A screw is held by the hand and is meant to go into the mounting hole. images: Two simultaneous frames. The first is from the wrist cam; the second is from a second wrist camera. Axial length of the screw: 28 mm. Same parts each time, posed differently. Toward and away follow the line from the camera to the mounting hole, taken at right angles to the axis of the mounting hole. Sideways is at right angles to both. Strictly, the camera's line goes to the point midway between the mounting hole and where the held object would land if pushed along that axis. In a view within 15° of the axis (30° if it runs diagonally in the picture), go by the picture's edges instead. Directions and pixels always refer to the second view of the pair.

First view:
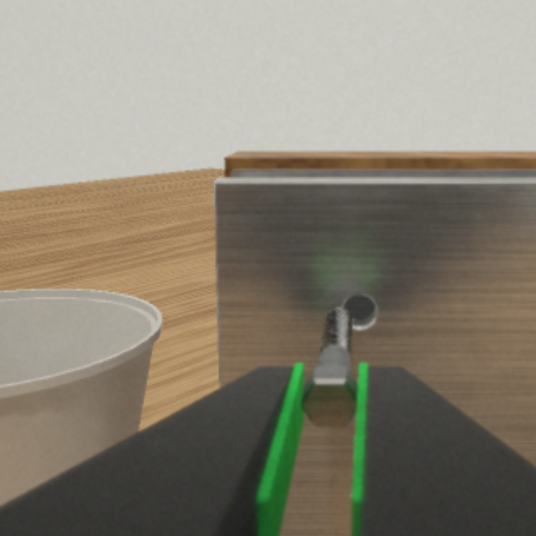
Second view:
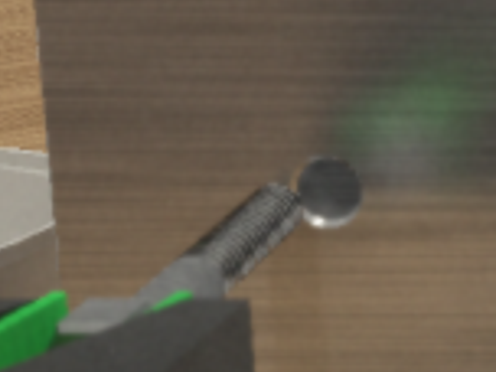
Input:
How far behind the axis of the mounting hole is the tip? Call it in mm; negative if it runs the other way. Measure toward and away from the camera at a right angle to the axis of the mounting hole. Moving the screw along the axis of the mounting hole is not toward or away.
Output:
4
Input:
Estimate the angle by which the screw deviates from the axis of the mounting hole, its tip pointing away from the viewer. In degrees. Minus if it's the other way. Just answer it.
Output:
-4
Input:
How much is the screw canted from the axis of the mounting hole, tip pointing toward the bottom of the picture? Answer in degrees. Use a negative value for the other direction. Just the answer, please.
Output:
-7
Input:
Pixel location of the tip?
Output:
x=277, y=207
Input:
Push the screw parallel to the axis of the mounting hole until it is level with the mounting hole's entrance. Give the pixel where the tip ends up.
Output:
x=288, y=201
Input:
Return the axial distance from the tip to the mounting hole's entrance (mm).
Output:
2 mm

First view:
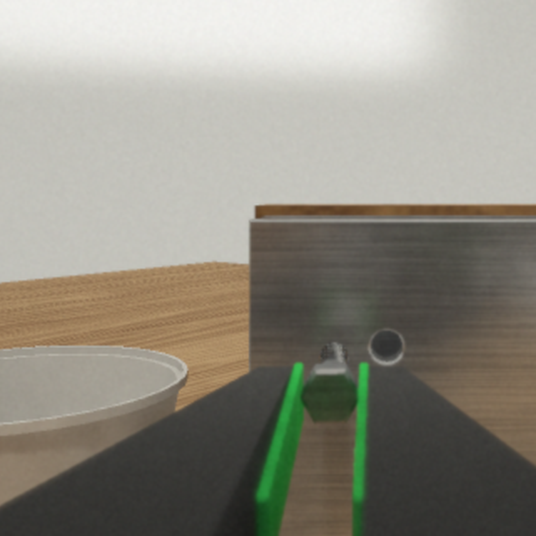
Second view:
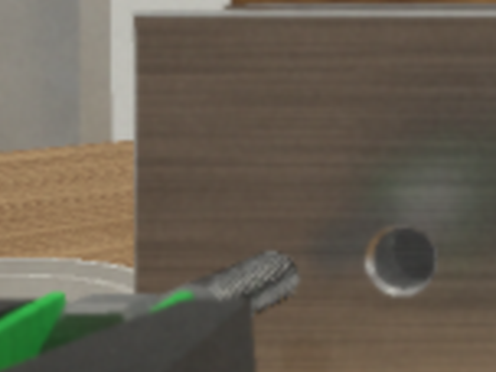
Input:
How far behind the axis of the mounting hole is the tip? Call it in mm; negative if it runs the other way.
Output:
9
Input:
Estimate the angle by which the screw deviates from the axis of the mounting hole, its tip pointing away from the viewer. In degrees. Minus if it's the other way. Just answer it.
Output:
2
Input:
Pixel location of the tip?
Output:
x=272, y=277
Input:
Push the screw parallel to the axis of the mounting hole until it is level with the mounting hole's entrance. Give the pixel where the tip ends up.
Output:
x=301, y=264
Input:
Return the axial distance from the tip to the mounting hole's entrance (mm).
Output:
6 mm

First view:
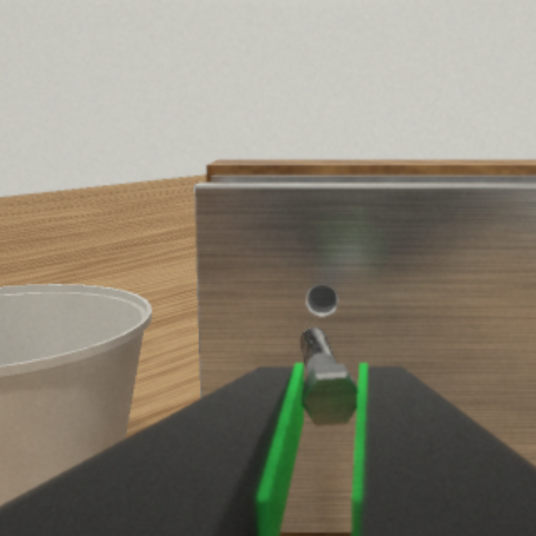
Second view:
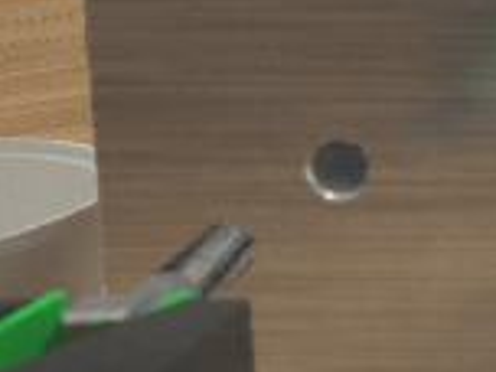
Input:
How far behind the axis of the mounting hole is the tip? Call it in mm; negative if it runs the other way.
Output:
1
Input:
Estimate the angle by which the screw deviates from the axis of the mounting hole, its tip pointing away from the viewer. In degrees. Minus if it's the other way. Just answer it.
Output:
9
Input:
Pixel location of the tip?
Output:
x=229, y=247
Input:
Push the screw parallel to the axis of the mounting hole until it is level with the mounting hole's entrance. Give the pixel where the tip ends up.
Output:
x=337, y=182
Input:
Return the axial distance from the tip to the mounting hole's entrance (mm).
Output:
22 mm

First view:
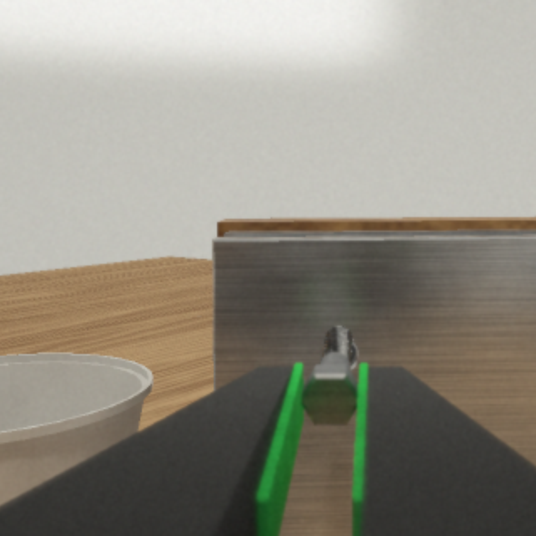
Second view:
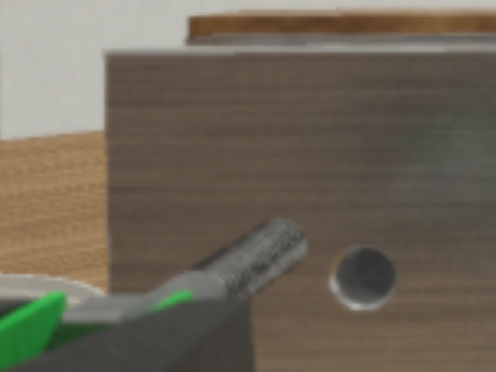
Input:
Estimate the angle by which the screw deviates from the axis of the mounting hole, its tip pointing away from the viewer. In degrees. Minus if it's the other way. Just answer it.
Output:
-6
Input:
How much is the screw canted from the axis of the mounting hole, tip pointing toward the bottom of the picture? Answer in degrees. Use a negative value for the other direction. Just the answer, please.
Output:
-4
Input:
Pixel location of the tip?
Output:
x=281, y=243
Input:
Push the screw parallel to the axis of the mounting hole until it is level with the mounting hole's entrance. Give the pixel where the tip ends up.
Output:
x=355, y=208
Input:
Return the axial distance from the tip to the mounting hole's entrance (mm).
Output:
17 mm

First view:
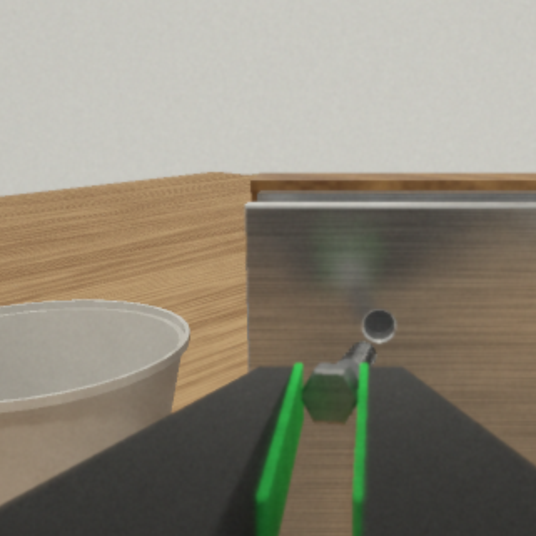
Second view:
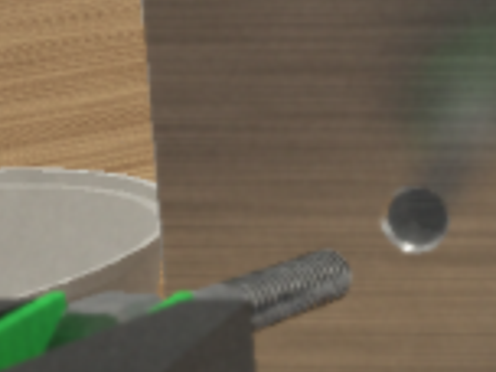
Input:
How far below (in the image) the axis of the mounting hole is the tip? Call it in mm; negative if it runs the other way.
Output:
1
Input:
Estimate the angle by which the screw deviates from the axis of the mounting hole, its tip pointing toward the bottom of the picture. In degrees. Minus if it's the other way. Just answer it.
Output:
7
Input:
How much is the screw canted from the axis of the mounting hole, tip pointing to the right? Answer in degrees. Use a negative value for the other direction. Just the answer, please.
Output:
9
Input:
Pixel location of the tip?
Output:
x=328, y=275
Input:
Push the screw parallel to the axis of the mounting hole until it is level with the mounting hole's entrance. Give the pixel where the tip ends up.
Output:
x=386, y=231
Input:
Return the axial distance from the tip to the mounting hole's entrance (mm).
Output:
13 mm
